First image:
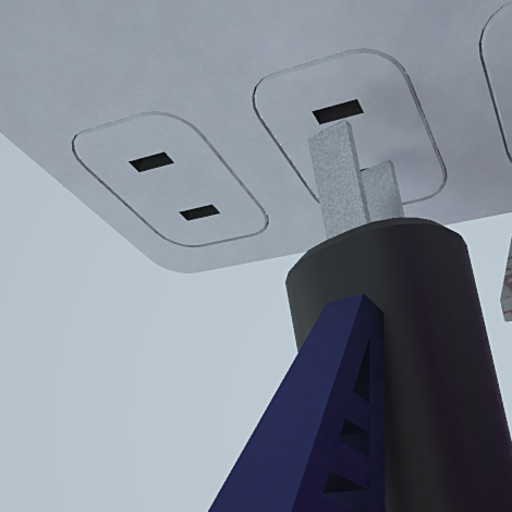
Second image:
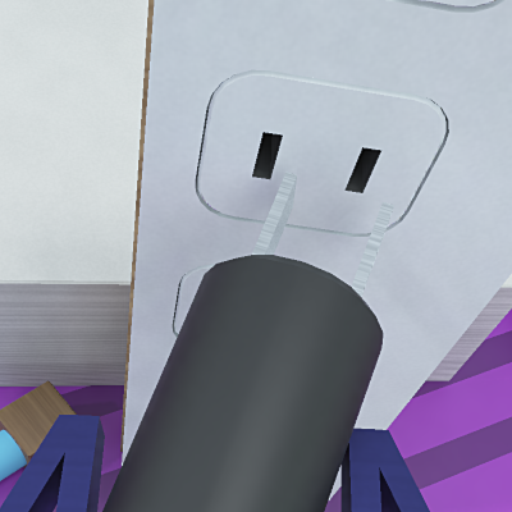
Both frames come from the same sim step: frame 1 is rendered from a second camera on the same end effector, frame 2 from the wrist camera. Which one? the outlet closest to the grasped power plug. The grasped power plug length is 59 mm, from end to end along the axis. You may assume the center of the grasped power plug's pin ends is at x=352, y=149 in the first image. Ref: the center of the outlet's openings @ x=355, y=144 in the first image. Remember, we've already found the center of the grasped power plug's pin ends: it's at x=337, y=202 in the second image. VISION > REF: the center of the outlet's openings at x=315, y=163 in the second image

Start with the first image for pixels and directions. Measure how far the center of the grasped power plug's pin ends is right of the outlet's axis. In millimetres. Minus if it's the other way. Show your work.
Tip at x=352, y=149, outlet at x=355, y=144
Gap along the axis ≈ 4.6 mm
Pushed straight in, it lands at x=354, y=126
Its miss has a component of 2.8 px left
Scale that way ≈ 6.61 px/mm
Offset = 2.8 / 6.61 = 0.4 mm
Answer: -0.4

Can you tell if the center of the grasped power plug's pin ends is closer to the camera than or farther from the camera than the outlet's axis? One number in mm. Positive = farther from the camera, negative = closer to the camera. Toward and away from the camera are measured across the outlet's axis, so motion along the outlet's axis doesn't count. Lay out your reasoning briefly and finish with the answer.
The first image: tip at x=352, y=149, outlet at x=355, y=144
The second image: tip at x=337, y=202, outlet at x=315, y=163
Let g be the gap along the axis, d the offset away from the first image's camera, and s the offset to the right in the first image
s ≈ -0.4 mm
In the first image it looks 0.8 mm out along the axis: 0.71 g + 0.71 d = 0.8
In the second image it looks 4.7 mm out along the axis: 0.7 g - 0.5 d + 0.51 s = 4.7
Solving: g = 4.6 mm, d = -3.4 mm
Answer: -3.4

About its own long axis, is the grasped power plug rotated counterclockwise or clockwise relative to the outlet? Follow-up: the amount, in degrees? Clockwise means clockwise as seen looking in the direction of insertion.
counterclockwise, 8 degrees

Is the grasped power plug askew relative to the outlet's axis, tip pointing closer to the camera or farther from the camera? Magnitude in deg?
closer, 11 degrees

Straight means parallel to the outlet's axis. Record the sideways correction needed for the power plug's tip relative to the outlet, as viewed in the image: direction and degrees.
Right, 16°

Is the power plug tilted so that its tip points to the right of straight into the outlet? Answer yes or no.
no
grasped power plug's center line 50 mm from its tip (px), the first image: x=420, y=482
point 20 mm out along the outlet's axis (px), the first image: x=344, y=251
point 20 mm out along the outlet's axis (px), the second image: x=315, y=291
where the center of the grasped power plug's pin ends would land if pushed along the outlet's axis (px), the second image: x=336, y=175

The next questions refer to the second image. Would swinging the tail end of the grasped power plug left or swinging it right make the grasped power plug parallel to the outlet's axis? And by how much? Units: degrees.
right, 19 degrees

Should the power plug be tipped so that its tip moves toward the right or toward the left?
Its tip should move toward the left.
